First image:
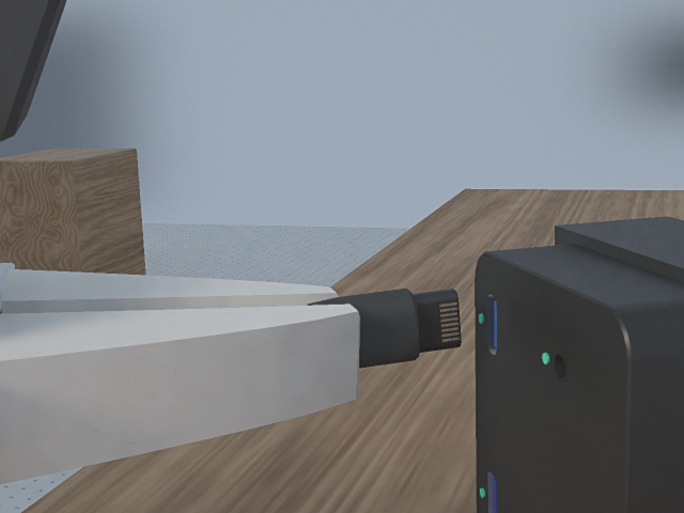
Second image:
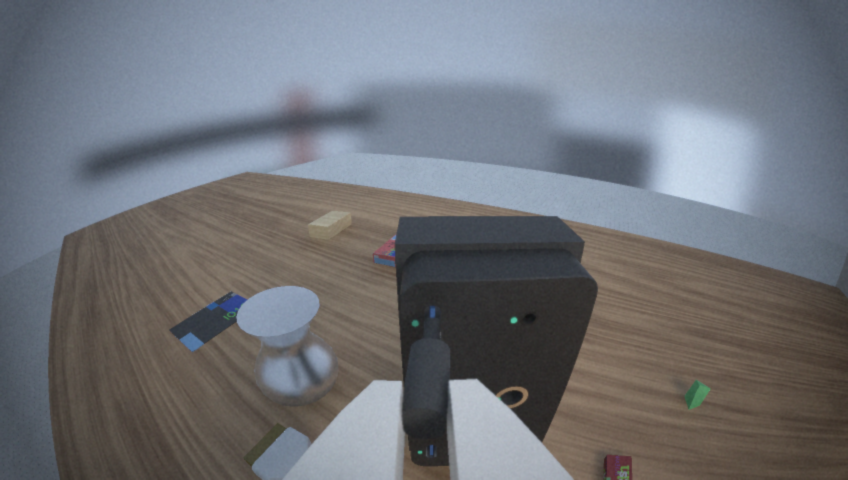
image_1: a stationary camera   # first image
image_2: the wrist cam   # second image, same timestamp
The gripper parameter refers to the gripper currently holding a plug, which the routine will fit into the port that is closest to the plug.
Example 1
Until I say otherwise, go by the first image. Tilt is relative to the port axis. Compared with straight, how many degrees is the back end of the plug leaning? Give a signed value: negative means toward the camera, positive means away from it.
+6°
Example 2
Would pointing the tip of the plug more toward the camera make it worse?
Yes
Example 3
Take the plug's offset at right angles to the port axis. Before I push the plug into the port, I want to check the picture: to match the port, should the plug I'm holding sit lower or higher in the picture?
lower
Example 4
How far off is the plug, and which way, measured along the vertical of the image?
2.1 mm toward the top
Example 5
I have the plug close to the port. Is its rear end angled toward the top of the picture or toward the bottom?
Bottom
